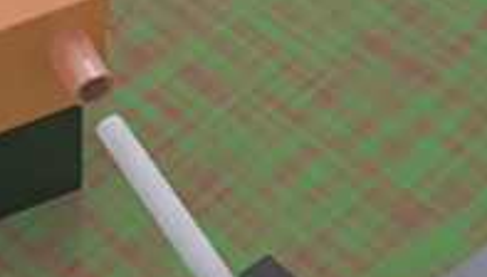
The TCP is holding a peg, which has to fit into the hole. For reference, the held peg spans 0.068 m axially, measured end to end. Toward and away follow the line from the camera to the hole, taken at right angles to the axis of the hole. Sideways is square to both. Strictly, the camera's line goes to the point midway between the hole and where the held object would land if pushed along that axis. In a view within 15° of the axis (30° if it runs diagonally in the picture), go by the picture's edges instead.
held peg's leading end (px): (109, 125)
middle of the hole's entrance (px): (93, 90)
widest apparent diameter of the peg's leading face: 28 px
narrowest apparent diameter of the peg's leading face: 16 px
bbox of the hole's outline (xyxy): [78, 78, 109, 102]
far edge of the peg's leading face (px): (113, 132)
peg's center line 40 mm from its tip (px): (192, 246)
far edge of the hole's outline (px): (98, 98)
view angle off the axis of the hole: 57 degrees

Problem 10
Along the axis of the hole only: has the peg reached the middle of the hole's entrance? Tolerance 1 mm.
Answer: no
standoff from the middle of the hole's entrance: 12 mm

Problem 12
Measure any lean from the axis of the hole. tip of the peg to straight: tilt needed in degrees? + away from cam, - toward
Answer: -4°

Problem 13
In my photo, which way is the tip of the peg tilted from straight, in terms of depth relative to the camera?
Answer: Away from the camera

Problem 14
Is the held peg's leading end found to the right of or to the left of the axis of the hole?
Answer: left

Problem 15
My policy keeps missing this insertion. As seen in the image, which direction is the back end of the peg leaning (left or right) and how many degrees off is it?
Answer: Right, 3 degrees
